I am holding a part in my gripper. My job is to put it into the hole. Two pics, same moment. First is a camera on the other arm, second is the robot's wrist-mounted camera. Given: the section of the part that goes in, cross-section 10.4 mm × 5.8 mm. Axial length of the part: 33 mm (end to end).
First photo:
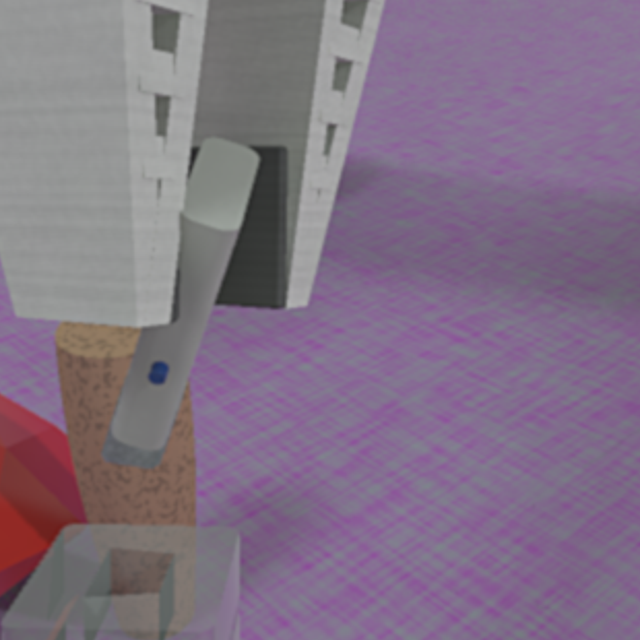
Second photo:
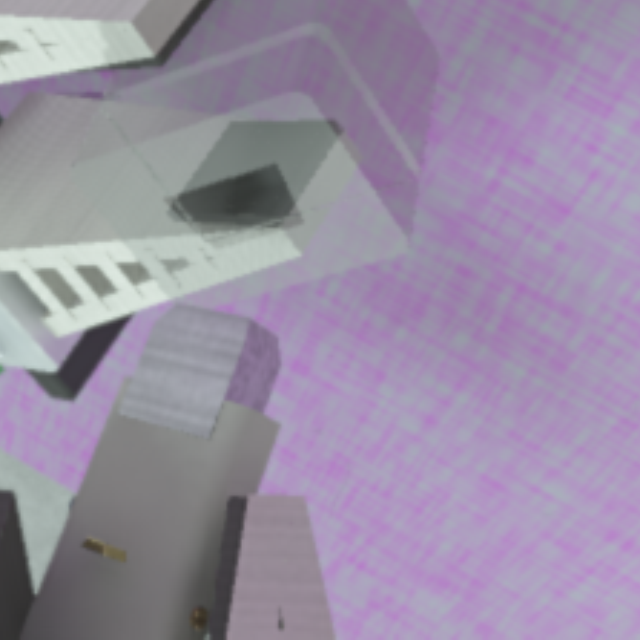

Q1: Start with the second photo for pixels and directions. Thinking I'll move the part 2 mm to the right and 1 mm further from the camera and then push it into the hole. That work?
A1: Not yet. That move goes the wrong way. Swing the part's back end 4.9° to the right and 30.7° nearer to the camera, pivoting on its tip. Shift the part 2 mm to the left and 1 mm further from the camera. Then slide it straight in.
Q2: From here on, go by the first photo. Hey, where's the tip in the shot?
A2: [137, 440]
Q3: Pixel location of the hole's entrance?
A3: [132, 571]
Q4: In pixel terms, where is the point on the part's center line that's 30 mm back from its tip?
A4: [213, 205]
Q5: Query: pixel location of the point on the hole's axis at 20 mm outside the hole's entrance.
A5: [129, 382]
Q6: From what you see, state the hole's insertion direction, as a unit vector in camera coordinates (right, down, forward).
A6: [-0.01, 0.99, 0.14]
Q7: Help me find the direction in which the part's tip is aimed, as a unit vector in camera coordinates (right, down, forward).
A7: [-0.32, 0.79, 0.52]
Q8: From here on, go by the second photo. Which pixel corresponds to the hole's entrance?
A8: [239, 209]
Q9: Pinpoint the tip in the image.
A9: [230, 320]
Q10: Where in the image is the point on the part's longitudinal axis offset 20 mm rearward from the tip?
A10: [133, 576]
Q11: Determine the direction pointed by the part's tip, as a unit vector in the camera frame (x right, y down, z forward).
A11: [0.32, -0.86, 0.40]
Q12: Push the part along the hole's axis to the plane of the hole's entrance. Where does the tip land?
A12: [263, 204]
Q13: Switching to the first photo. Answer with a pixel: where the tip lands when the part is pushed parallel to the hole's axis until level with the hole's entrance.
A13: [138, 562]
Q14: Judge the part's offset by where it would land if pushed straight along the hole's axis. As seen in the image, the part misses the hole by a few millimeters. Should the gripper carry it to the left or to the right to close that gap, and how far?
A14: To the left, 1 mm
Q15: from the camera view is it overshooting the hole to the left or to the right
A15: to the right
